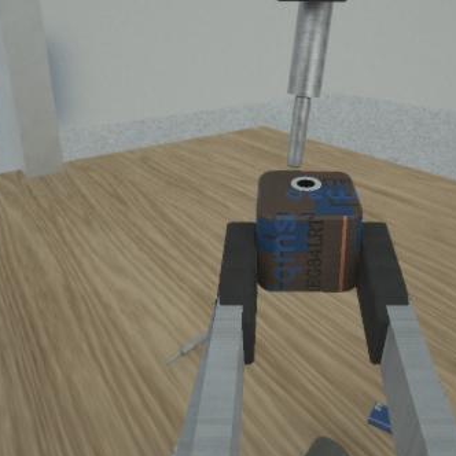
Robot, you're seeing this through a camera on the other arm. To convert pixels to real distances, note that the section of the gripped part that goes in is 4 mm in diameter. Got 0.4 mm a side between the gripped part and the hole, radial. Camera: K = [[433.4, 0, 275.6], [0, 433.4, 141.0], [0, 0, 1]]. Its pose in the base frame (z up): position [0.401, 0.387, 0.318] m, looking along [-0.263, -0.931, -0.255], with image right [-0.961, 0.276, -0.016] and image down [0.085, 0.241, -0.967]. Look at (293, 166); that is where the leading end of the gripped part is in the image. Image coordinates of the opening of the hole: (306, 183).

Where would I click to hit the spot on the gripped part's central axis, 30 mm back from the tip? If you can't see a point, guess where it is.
(310, 44)
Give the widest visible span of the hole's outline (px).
19 px
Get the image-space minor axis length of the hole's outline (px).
8 px
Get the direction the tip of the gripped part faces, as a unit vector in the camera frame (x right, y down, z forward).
[-0.12, 0.97, 0.21]
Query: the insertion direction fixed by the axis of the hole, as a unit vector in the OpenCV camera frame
[0.00, 0.93, 0.36]
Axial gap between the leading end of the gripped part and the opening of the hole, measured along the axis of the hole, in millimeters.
4.2 mm
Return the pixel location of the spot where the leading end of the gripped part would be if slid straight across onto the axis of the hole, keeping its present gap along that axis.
(306, 168)
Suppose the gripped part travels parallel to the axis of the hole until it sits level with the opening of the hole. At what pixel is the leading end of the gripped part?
(293, 181)
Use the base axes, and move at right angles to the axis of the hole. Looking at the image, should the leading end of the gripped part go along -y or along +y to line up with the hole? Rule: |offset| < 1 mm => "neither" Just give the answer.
+y
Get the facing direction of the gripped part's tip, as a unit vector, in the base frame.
[0.15, 0.01, -0.99]
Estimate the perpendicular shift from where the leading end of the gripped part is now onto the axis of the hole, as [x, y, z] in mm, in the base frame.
[-2.6, 2.0, -0.2]
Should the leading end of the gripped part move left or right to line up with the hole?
right
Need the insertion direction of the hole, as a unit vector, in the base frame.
[-0.02, -0.11, -0.99]
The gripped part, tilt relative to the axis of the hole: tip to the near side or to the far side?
near side
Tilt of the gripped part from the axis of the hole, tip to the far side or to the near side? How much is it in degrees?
near side, 9.8 degrees
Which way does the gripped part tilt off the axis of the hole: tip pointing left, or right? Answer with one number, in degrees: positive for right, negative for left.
-6.4
